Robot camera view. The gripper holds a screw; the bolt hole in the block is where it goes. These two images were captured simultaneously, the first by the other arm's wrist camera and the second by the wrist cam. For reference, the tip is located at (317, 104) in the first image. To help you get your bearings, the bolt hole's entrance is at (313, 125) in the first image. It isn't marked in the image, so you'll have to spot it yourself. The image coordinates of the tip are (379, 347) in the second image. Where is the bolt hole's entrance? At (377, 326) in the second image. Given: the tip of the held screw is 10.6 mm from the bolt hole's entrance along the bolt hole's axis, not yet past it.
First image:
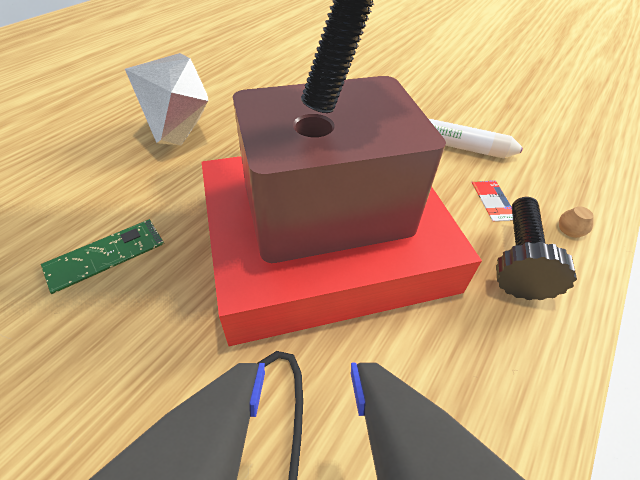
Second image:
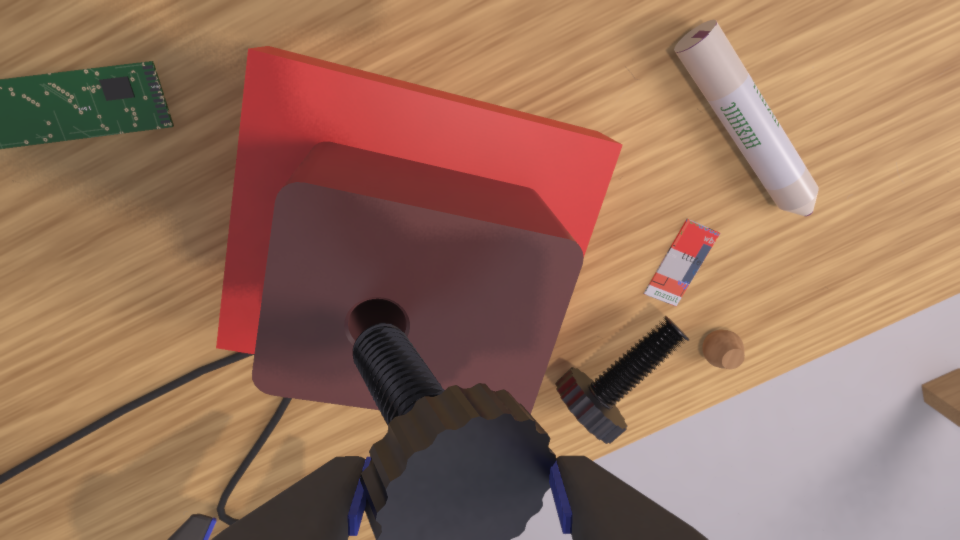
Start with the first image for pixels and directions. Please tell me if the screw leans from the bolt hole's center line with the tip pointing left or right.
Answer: Left

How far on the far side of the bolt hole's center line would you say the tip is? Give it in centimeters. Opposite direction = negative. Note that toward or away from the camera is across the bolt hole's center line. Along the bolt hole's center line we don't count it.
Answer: 0.0

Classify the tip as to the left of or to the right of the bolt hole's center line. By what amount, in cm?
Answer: Right, 0.1 cm

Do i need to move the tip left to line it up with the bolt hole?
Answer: Yes

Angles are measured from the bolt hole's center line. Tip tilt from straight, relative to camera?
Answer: 8.7° toward the camera.

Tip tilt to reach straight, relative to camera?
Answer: 8.7° away from the camera.
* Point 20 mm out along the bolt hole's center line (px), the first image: (314, 83)
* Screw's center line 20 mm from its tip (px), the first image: (333, 59)
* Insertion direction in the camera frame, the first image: [-0.04, 0.66, 0.75]
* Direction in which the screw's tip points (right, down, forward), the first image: [-0.33, 0.72, 0.61]
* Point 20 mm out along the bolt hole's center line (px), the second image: (374, 362)
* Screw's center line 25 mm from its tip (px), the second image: (409, 396)
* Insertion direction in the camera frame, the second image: [-0.12, -0.39, 0.91]
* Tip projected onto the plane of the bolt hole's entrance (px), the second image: (380, 329)
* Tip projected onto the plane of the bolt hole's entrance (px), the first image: (316, 125)
